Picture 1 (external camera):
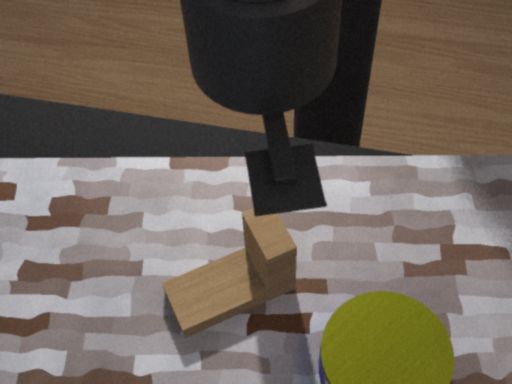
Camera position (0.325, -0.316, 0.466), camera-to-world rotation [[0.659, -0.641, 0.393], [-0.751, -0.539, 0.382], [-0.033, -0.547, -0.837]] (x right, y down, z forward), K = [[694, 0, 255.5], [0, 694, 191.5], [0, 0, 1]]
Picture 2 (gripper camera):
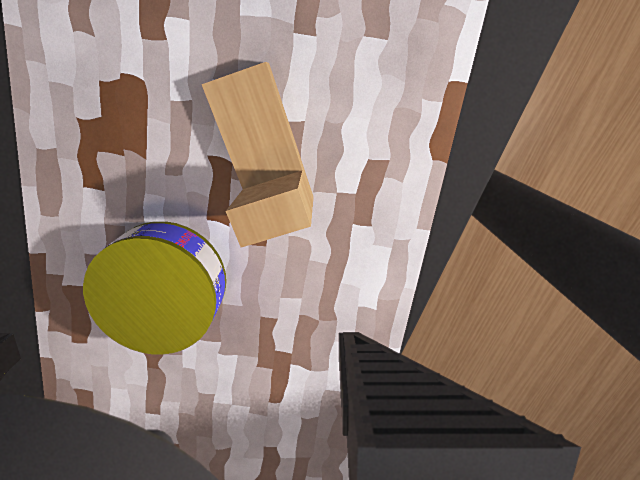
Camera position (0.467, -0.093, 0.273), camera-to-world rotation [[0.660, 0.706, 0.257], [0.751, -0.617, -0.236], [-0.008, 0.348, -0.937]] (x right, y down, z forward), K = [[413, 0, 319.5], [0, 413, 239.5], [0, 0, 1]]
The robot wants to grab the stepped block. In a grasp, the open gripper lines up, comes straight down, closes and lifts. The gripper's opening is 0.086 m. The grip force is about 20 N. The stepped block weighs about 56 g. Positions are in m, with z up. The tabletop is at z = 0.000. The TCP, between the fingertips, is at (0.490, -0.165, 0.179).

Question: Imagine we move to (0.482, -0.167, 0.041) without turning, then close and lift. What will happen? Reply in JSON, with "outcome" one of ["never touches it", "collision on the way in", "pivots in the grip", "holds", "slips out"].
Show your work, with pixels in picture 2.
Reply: Open fingertips: (171, 198) and (320, 197)
Their height above the table: 0.041 m
Way in: clear.
The fingers overlap it by 0.023 m from their tips.
Width at the pads: 0.040 m
Once gripped, the pads press on it about 5° from head-on.
Weight: about 56 g
Center of mass: (266, 171), 0.011 m horizontally from the middle of where it's gripped
The pads can hold that.
Answer: {"outcome": "holds"}

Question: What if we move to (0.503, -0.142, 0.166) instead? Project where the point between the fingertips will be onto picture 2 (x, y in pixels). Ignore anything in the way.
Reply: (278, 302)

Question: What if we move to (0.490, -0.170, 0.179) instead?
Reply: (166, 354)
